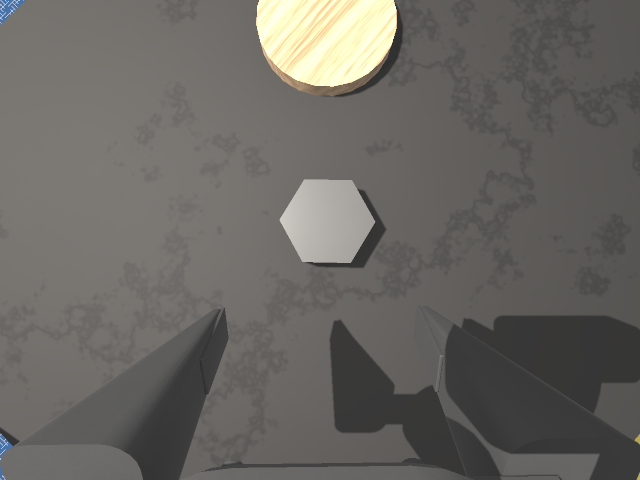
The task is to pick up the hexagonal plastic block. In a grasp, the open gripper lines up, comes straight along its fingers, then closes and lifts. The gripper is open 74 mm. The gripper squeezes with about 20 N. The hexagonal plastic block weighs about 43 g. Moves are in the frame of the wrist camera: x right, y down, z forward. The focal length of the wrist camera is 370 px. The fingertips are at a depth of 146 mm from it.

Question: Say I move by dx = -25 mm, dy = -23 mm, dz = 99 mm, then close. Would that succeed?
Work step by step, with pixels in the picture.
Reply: Open fingertips: (227, 254) and (339, 252)
Their height above the table: 4 mm
Way in: a finger hits the hexagonal plastic block at (342, 262).
Answer: No

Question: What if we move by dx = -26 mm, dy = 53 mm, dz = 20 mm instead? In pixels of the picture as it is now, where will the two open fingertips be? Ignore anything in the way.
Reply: (179, 431) and (344, 429)

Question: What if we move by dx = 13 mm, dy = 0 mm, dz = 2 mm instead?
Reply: (259, 322) and (445, 319)
